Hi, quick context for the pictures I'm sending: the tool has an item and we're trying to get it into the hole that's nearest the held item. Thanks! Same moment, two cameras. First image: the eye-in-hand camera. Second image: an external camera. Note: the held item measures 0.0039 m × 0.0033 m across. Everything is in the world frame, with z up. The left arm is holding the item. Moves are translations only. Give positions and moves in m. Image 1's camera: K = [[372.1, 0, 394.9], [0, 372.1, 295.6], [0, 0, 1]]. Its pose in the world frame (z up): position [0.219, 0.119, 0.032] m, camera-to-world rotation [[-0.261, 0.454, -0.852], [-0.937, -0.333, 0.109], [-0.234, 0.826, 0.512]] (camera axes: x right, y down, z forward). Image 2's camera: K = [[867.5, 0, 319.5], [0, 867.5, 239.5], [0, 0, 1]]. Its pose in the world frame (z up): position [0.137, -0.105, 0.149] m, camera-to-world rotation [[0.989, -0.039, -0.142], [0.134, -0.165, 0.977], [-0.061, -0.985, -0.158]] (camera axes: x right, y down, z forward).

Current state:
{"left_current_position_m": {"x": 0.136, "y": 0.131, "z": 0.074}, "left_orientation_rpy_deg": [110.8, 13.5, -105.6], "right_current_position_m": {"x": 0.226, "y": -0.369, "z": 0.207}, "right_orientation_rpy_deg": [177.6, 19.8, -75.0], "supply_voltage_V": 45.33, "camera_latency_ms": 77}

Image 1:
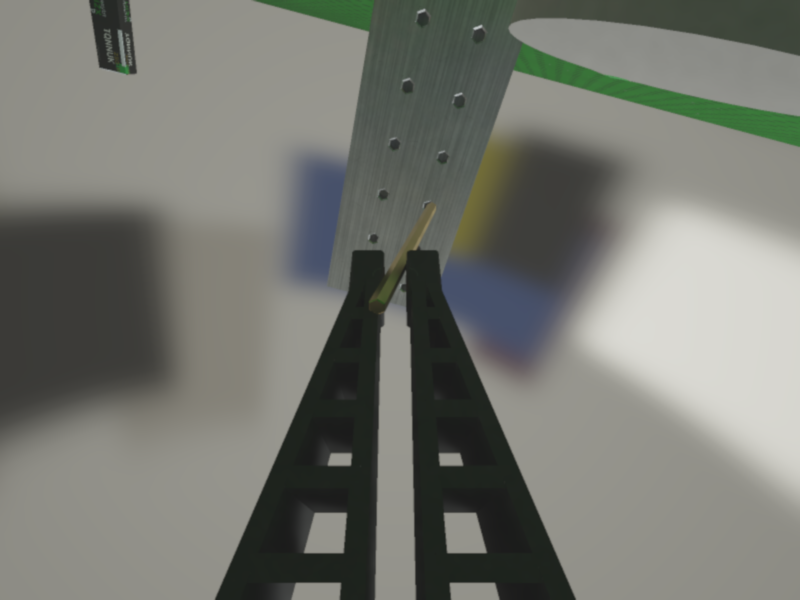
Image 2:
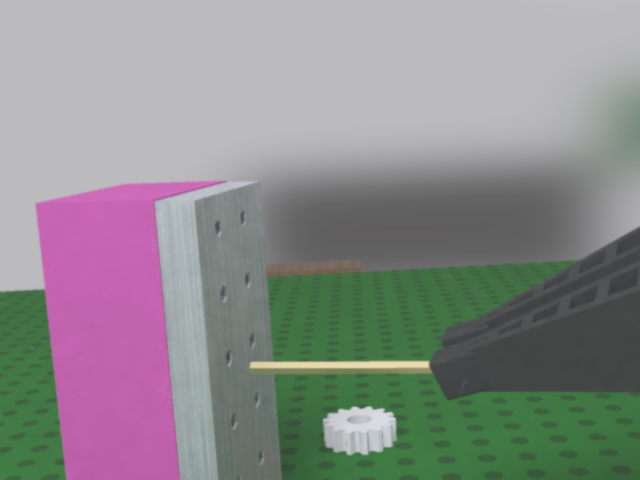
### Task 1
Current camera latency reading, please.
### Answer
77 ms
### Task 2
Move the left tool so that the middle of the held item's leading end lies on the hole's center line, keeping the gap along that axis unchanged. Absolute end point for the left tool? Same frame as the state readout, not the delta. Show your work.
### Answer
Now at {"x": 0.136, "y": 0.131, "z": 0.074}
Move by {"x": 0.000, "y": 0.001, "z": 0.002}
x: 0.136 + 0.000 = 0.136
y: 0.131 + 0.001 = 0.132
z: 0.074 + 0.002 = 0.076
=> {"x": 0.136, "y": 0.132, "z": 0.076}
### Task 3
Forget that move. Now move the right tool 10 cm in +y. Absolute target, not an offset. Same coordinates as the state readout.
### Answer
{"x": 0.226, "y": -0.269, "z": 0.207}
